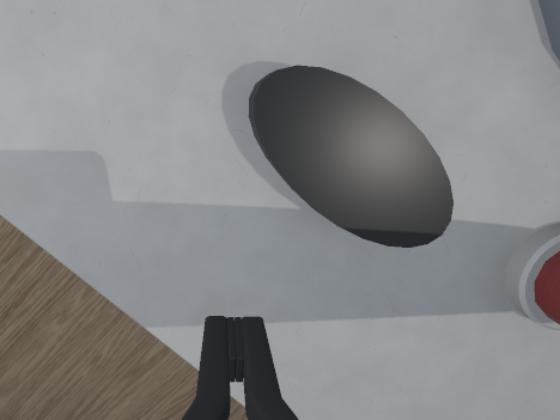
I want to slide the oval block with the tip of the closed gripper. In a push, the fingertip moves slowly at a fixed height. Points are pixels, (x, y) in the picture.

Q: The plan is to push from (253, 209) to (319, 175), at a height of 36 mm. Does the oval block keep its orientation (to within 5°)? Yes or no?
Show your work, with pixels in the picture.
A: In the picture, it goes mostly right.
The center of mass is at (346, 157). Projected to the push's height, it's at (352, 160).
The push's line passes through the center of mass.
Pushing right, through the center of mass, slides it with almost no turn.
Answer: Yes
